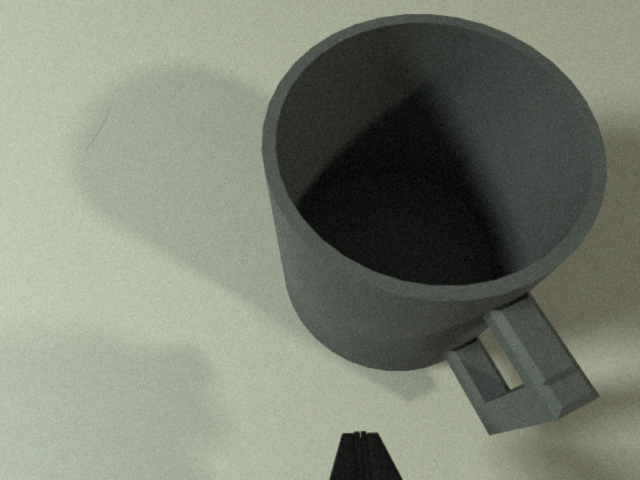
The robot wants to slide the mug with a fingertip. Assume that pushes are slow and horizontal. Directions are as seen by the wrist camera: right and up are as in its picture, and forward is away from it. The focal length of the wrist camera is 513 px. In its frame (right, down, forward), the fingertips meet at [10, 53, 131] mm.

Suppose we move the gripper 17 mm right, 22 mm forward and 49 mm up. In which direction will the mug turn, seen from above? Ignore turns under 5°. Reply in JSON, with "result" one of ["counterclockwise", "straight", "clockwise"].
{"result": "straight"}
